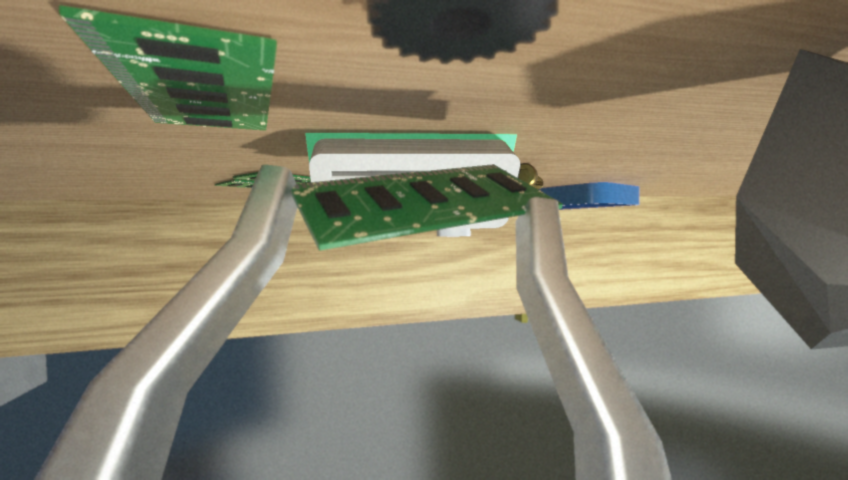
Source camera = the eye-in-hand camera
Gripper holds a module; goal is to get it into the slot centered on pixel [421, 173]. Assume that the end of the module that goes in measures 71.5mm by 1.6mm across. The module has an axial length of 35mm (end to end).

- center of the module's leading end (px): (403, 175)
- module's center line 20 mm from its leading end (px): (431, 200)
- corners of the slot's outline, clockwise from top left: (333, 171), (504, 170), (503, 175), (333, 176)
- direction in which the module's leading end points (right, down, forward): [-0.45, -0.48, 0.75]
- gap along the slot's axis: 31.0 mm
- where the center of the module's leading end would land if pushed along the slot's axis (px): (396, 139)
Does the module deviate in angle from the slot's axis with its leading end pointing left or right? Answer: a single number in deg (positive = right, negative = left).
-19.7
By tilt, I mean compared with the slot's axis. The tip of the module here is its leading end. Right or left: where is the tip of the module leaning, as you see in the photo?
left
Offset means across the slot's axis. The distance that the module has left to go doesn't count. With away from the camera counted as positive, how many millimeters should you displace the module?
16.7 mm
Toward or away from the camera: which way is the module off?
Toward the camera
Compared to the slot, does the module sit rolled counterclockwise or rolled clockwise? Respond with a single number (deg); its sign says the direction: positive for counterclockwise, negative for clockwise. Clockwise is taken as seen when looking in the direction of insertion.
-3.2
